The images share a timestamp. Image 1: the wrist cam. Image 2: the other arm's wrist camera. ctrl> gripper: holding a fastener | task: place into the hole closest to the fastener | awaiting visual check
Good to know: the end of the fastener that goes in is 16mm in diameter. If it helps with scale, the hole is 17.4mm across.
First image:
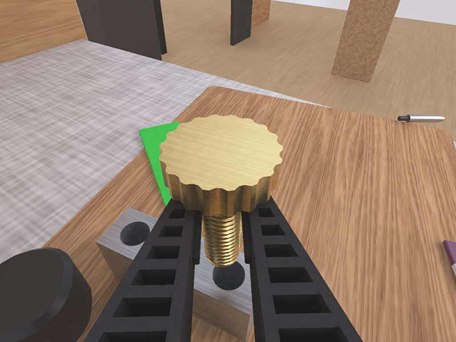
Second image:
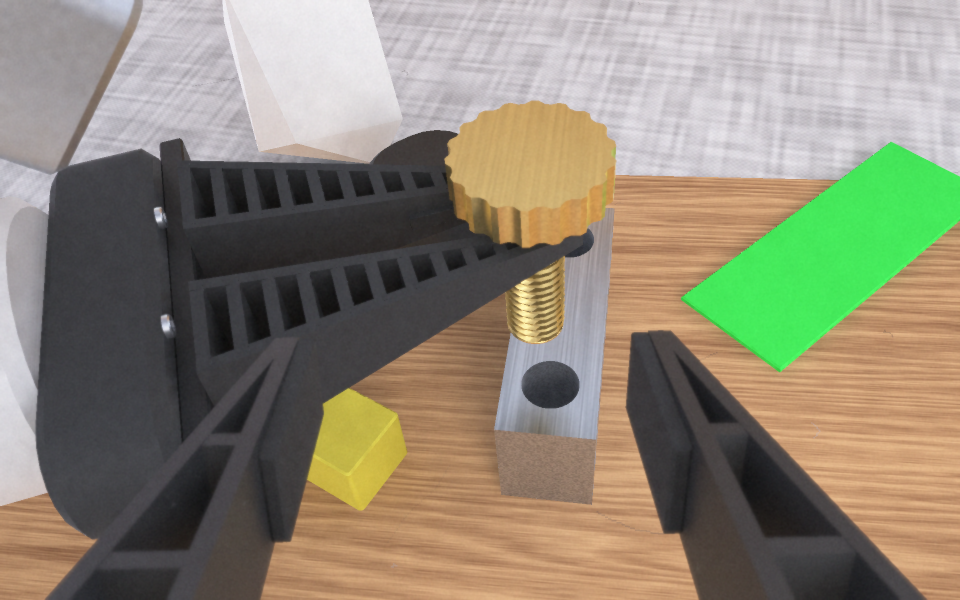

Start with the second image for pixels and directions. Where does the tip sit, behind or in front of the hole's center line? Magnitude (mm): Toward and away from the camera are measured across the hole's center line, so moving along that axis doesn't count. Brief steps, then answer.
The second image: tip at (535, 323), hole at (550, 384)
The first image: tip at (222, 252), hole at (228, 274)
Let g be the gap along the axis, d the offset away from the second image's camera, and s the offset to the right in the second image
s ≈ -3.7 mm
In the second image it looks 16.9 mm out along the axis: 0.58 g + 0.82 d + 0.01 s = 16.9
In the first image it looks -3.3 mm across the axis (right is positive): -0.96 d + 0.27 s = -3.3
Solving: g = 25.8 mm, d = 2.4 mm
Final answer: Behind, 2.4 mm

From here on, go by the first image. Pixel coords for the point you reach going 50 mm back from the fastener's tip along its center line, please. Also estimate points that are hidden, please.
(221, 170)

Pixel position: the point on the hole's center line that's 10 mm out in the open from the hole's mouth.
(229, 264)

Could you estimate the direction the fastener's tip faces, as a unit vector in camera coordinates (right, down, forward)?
[-0.01, 0.74, 0.67]

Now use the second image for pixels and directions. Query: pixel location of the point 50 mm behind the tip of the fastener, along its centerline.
(531, 186)

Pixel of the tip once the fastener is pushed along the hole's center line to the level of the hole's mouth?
(537, 378)

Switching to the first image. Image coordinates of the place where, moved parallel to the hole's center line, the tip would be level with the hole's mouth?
(222, 279)
